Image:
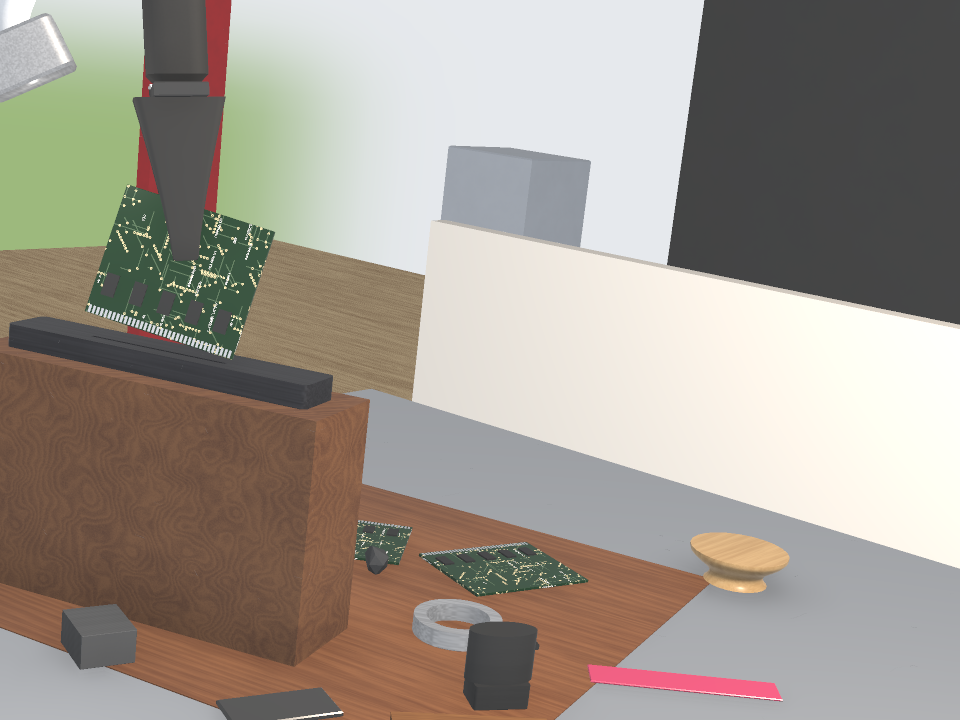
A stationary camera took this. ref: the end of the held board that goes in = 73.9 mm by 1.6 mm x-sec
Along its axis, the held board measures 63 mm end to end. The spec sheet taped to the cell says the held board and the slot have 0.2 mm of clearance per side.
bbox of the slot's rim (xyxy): [93, 336, 224, 363]
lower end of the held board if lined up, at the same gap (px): (159, 330)
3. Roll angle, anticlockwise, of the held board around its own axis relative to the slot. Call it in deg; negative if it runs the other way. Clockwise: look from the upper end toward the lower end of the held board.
14
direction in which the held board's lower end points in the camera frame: [-0.31, 0.95, -0.03]
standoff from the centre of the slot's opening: 9 mm
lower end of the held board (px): (158, 335)
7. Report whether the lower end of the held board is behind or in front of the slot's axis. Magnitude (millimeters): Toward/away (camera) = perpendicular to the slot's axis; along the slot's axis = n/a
13 mm in front
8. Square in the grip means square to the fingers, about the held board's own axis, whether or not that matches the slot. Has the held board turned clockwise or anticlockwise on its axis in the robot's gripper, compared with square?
clockwise
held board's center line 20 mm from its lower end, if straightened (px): (161, 293)
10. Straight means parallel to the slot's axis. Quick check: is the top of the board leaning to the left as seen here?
No.
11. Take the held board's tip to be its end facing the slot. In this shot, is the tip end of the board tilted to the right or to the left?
It's tilted to the left.
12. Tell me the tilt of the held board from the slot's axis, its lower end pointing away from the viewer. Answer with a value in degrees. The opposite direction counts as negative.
-11
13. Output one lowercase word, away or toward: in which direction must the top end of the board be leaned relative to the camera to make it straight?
toward
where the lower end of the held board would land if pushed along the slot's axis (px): (157, 355)
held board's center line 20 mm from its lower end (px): (172, 294)
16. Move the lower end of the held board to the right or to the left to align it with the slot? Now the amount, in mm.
0 mm
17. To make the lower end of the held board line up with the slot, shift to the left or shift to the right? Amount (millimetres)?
0 mm
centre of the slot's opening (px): (157, 349)
